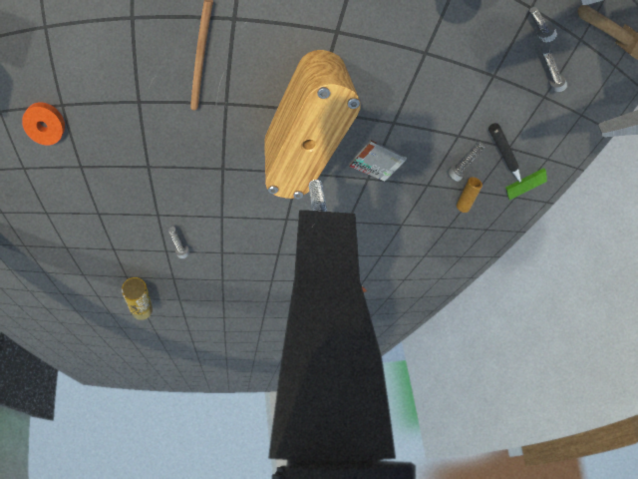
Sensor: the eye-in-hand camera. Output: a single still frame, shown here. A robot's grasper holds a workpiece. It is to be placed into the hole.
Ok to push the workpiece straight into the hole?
Yes. It's lined up and straight, so guide it straight in.
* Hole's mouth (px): (309,145)
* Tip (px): (315,183)
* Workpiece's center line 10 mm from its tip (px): (318,201)
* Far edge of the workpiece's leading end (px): (316,188)
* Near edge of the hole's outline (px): (308,140)
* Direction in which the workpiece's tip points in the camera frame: [-0.12, -0.82, 0.56]
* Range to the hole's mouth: 16.6 cm
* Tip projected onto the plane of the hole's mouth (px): (309,146)
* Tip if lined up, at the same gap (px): (315,183)
